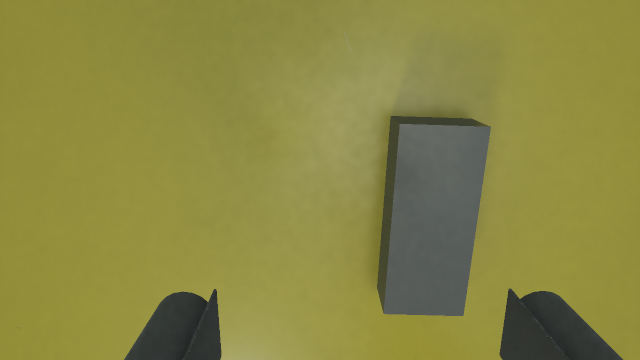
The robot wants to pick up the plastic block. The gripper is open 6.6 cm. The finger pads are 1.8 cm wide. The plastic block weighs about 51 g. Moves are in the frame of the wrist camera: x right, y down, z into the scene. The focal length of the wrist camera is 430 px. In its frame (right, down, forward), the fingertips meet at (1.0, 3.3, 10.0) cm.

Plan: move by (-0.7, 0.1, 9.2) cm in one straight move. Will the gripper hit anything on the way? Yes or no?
Yes

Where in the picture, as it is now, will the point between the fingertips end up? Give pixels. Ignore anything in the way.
(325, 256)

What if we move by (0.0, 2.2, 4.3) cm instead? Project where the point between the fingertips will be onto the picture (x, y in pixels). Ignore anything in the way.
(349, 346)

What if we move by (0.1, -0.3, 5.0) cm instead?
(349, 266)
